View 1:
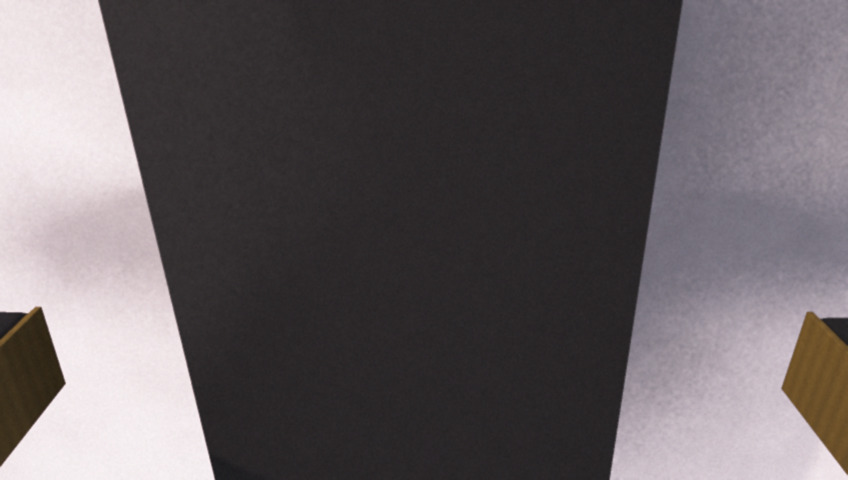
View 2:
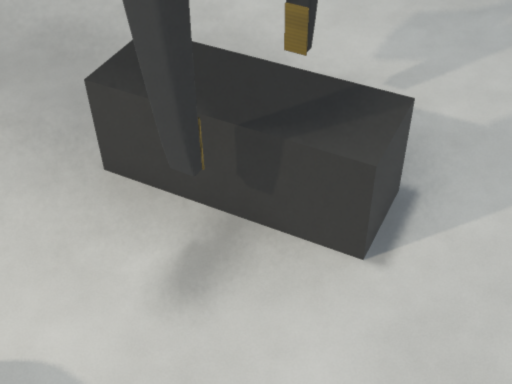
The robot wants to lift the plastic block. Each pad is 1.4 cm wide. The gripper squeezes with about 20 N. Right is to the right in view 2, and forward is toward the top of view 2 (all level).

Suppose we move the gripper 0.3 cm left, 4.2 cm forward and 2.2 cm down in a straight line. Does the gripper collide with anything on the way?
Yes.
